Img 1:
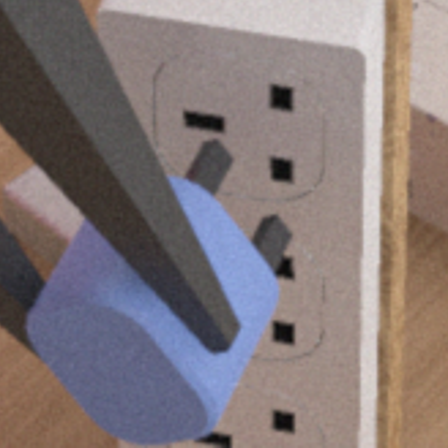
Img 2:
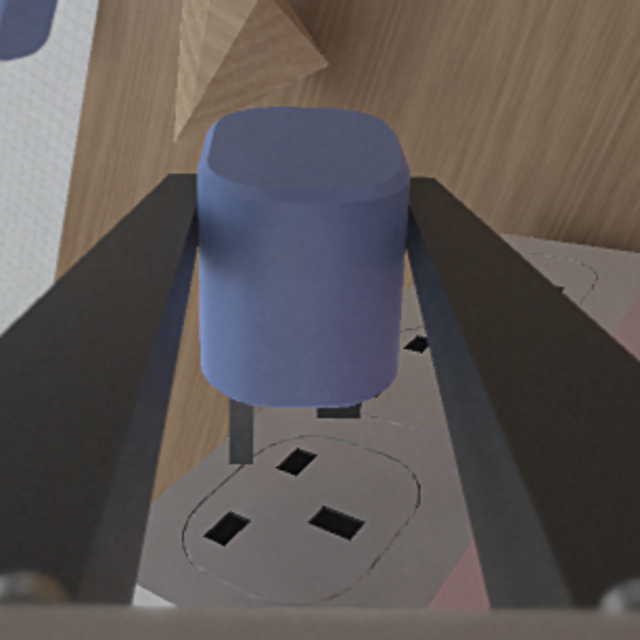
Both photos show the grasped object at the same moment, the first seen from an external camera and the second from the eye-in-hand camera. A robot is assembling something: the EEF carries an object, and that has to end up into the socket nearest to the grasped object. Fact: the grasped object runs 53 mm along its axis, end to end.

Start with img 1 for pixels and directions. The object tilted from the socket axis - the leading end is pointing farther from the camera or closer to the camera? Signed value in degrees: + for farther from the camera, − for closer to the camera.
-2

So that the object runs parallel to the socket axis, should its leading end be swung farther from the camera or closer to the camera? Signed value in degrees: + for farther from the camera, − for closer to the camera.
2

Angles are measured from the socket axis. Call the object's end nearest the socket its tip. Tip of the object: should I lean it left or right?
Left.

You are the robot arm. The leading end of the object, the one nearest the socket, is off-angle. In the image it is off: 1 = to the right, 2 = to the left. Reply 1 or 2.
1

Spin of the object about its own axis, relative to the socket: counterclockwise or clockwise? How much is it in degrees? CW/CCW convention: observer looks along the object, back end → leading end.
36 deg counterclockwise

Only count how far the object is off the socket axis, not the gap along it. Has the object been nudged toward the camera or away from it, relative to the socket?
Away from it

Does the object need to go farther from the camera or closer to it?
Closer to the camera, by 1.0 mm.
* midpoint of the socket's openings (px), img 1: (238, 127)
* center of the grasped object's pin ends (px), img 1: (216, 195)
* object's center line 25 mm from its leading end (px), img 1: (171, 278)
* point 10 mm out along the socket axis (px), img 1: (228, 160)
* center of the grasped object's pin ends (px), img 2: (297, 413)
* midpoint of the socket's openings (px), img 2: (303, 509)
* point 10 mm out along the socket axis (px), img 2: (297, 462)
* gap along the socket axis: 19.9 mm
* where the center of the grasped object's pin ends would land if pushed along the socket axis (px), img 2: (308, 507)
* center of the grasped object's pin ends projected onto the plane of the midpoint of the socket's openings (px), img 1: (236, 130)

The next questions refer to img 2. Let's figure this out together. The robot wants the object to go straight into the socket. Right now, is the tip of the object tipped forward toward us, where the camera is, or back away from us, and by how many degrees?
Back away from us, 5 degrees.

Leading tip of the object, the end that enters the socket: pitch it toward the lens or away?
Toward the lens
